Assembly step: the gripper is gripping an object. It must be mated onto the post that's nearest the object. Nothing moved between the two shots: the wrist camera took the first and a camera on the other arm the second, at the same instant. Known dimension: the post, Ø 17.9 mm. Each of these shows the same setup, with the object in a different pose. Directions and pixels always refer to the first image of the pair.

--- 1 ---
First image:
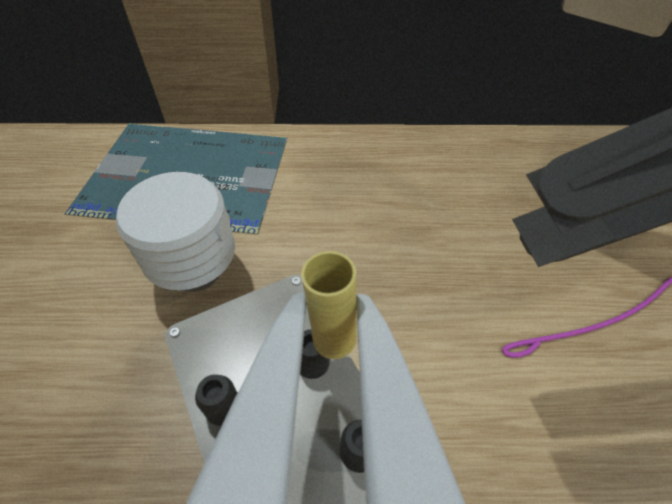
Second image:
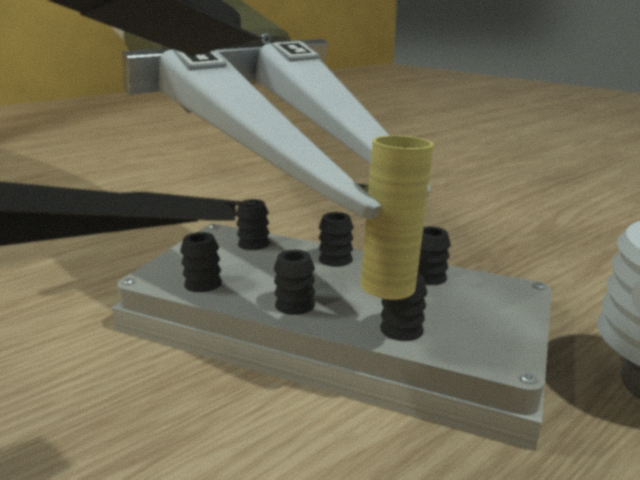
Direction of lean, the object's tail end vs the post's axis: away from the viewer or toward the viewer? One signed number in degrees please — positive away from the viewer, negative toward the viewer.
0
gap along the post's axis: 1 mm

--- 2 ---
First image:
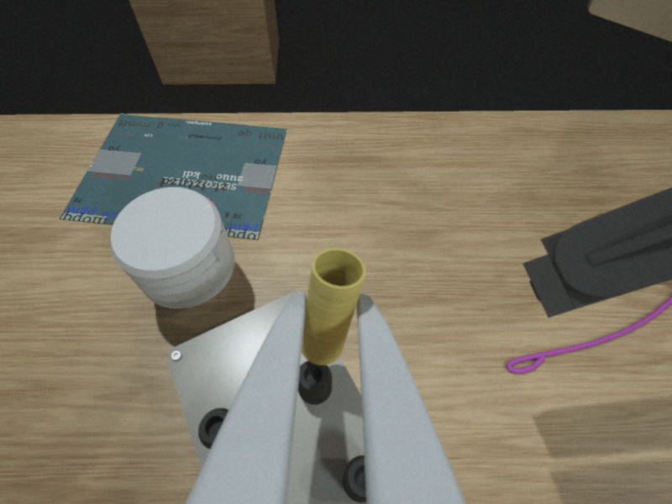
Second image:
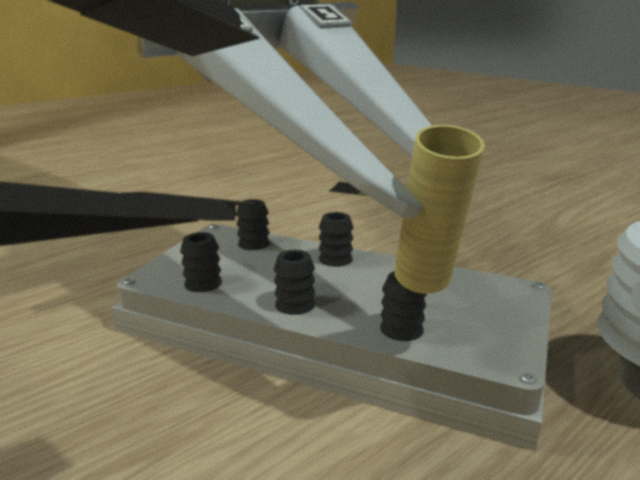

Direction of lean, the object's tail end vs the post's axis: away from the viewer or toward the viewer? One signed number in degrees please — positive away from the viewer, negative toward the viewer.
12
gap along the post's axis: 8 mm

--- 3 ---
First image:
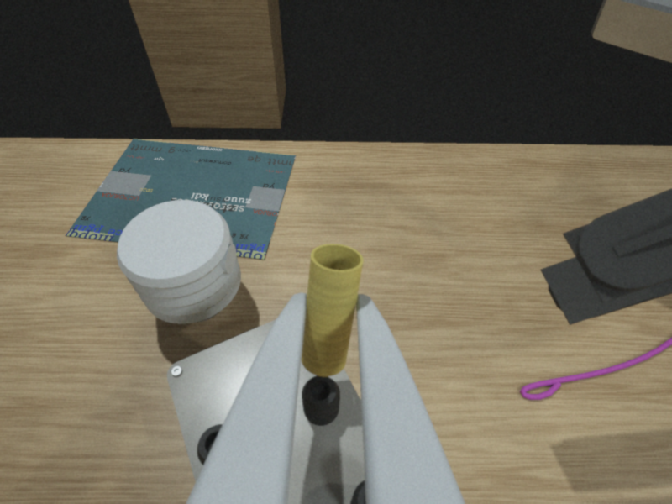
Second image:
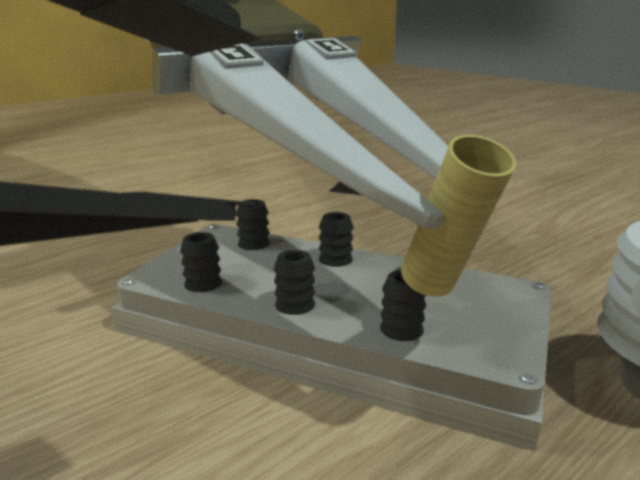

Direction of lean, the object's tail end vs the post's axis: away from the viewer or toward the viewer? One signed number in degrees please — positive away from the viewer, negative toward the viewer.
21
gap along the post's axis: 6 mm

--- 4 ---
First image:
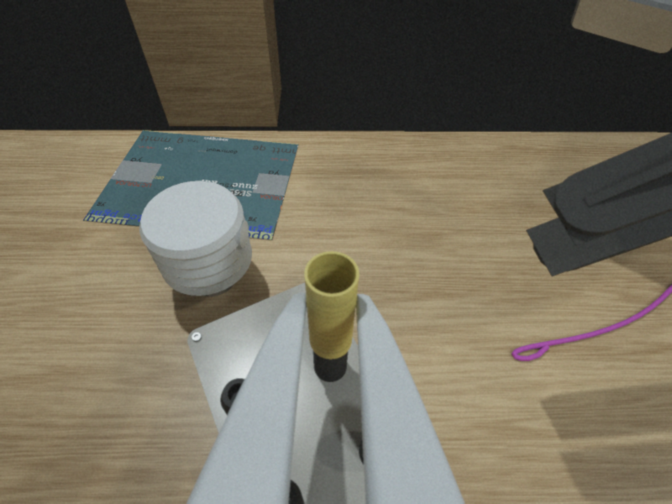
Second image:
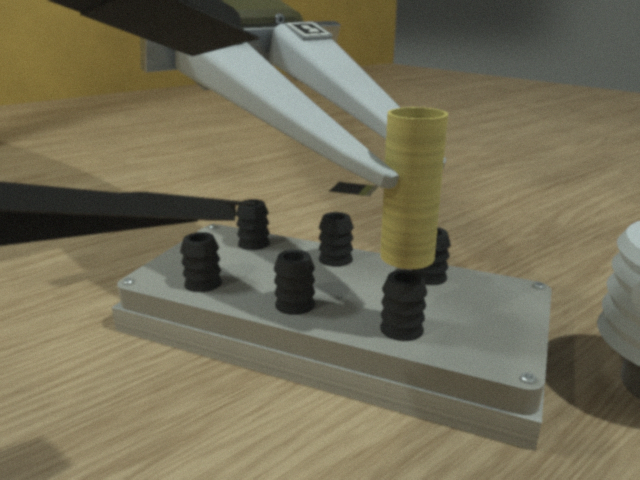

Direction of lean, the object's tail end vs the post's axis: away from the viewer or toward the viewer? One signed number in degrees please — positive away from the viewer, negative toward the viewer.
0
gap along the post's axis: 9 mm

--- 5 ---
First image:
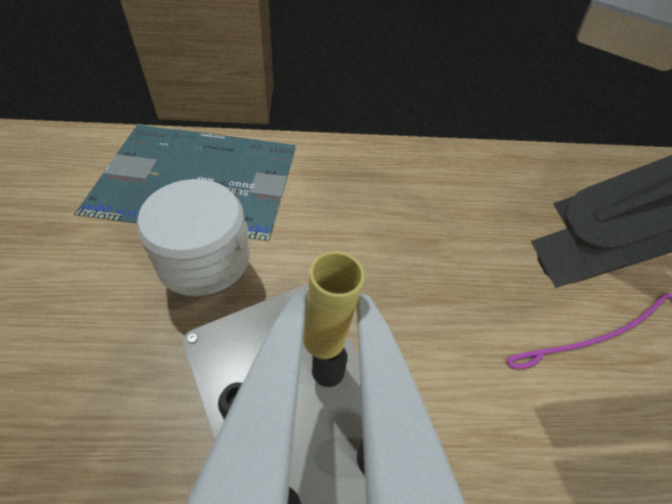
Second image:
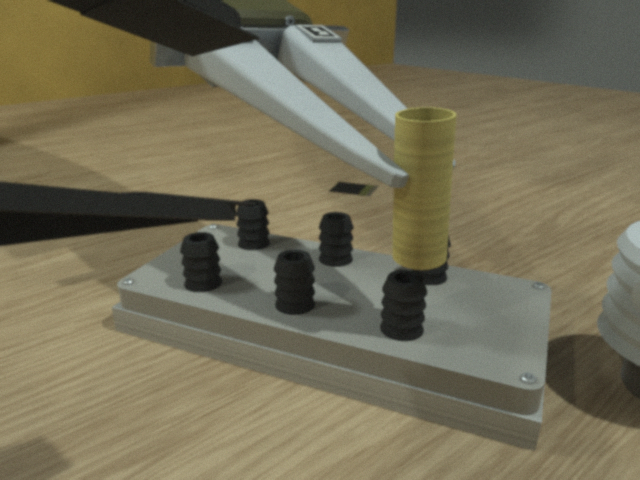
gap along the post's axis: 9 mm

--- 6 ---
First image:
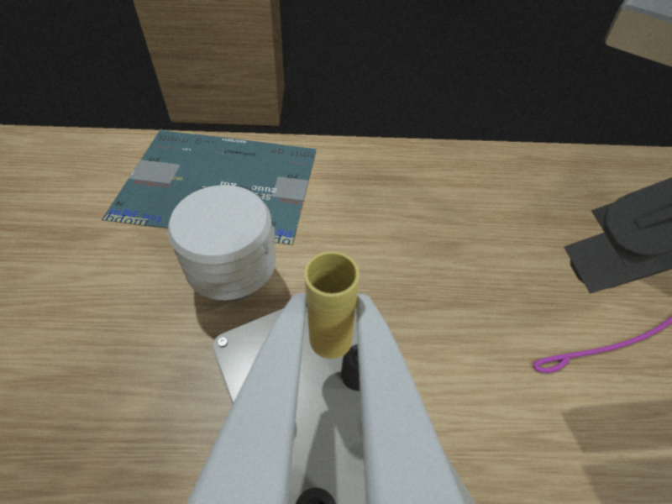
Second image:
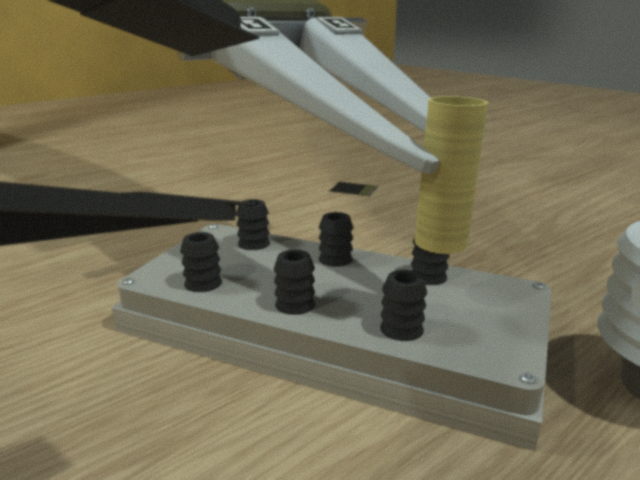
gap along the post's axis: 12 mm
